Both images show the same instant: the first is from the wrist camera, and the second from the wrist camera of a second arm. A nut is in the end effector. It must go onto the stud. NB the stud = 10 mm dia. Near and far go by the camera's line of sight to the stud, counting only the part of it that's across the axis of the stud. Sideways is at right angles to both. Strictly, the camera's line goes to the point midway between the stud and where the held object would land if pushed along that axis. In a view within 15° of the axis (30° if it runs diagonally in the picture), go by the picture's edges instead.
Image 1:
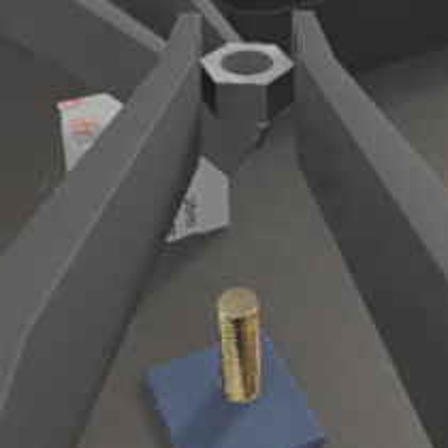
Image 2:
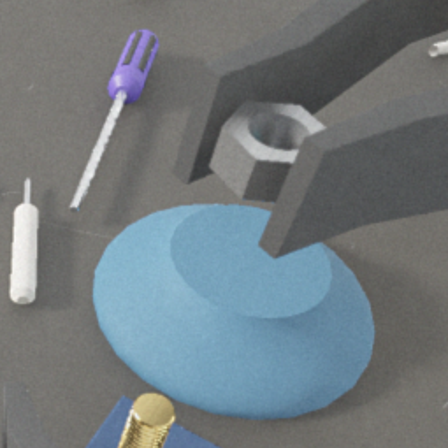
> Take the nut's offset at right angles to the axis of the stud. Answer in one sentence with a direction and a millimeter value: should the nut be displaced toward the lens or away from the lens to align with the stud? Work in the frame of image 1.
It should be displaced 10.0 mm away from the lens.

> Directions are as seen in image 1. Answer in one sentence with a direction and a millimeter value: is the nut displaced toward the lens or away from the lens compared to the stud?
It is displaced 10.0 mm toward the lens.

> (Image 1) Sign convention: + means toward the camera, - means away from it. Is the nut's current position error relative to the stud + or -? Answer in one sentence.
The error is +.

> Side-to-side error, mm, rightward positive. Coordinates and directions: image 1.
2.9 mm

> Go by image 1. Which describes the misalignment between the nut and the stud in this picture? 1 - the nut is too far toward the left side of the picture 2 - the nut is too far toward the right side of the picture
2
